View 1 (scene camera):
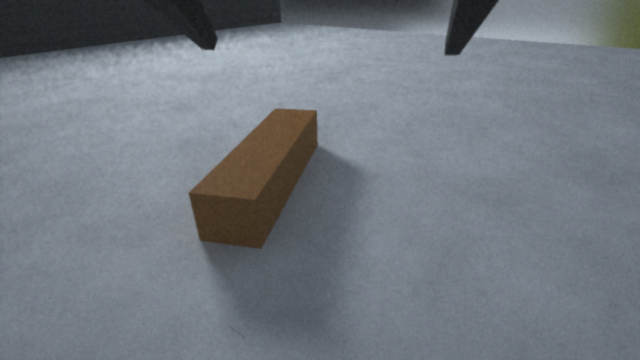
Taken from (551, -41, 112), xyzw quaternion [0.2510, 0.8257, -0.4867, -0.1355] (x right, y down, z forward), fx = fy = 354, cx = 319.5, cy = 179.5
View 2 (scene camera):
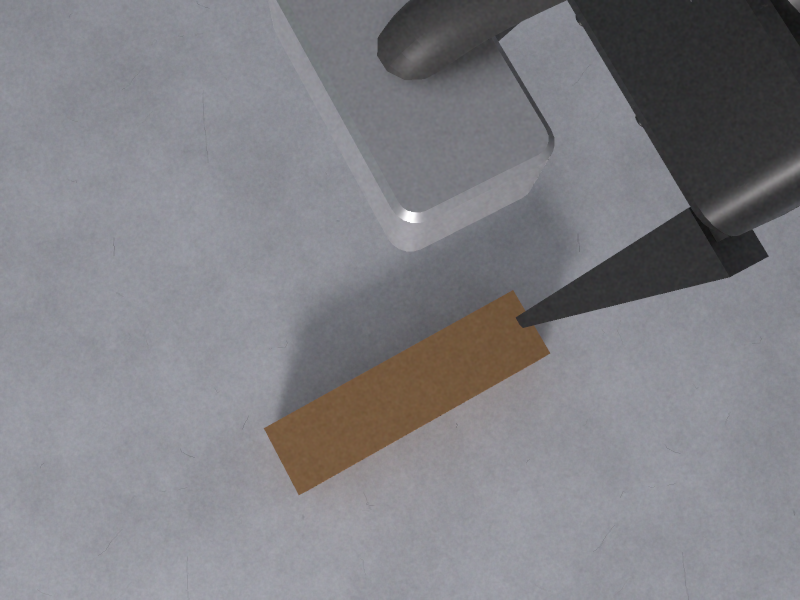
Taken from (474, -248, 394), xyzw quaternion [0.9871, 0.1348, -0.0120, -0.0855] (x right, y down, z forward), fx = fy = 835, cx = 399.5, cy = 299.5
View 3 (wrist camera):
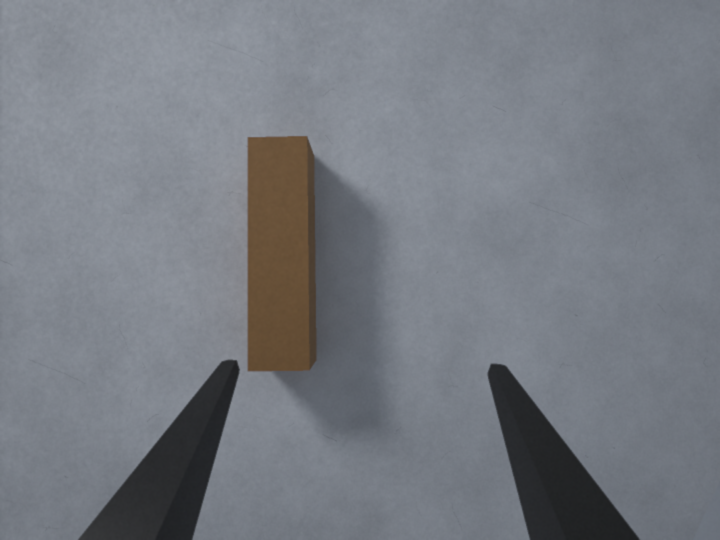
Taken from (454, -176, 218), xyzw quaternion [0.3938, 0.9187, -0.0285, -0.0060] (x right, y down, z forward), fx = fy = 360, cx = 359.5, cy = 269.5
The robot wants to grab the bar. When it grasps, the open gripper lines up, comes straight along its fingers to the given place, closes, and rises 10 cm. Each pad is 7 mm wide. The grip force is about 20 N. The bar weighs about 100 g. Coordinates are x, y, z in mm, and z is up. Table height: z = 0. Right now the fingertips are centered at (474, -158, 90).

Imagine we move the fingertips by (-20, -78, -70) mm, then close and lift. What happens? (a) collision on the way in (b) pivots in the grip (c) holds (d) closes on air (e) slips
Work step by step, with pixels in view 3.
Open fingertips: (207, 215) and (365, 217)
Their height above the table: 20 mm
Way in: clear.
The fingers overlap it by 13 mm from their tips.
Width at the pads: 31 mm
Once gripped, the pads press on it head-on.
Weight: about 100 g
Center of mass: (283, 254)
The pads can hold that.
Answer: c

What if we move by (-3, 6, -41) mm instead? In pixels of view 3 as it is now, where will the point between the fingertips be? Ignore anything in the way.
(378, 352)

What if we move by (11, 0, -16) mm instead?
(343, 379)

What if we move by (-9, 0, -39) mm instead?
(376, 334)

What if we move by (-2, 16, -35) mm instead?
(392, 373)

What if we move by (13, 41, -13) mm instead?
(419, 460)

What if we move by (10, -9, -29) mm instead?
(332, 354)

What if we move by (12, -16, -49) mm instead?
(323, 340)
